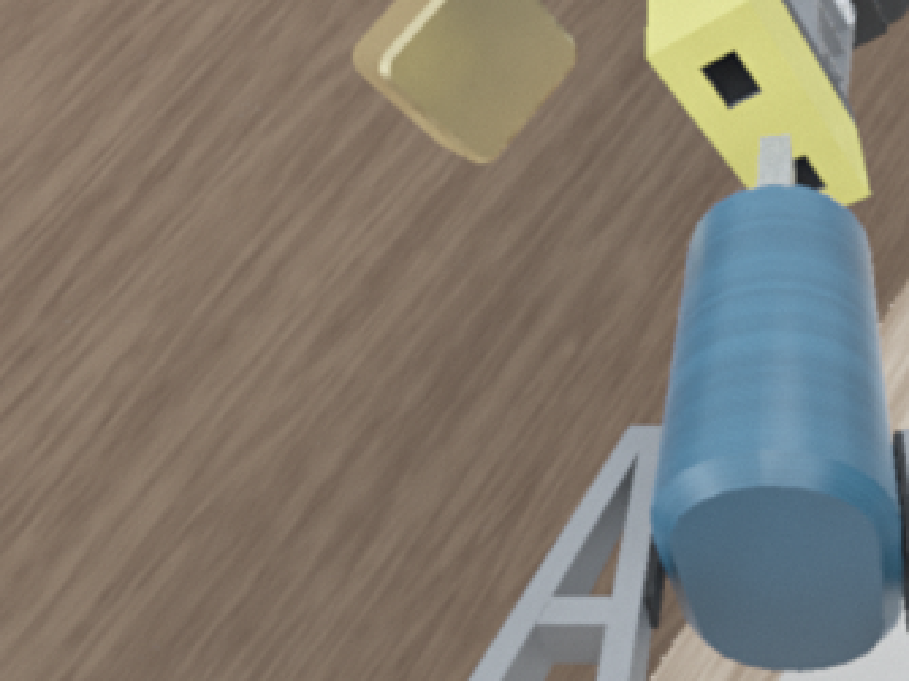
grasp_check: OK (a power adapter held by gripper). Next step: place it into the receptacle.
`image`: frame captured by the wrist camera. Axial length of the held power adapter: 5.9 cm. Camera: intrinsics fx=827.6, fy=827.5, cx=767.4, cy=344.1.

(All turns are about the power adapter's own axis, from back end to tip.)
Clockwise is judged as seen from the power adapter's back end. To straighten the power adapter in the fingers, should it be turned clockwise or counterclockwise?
Clockwise
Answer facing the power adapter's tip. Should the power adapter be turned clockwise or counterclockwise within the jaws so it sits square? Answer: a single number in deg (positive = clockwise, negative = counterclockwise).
-7
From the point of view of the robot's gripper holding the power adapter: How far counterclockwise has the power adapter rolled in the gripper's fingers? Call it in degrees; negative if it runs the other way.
7
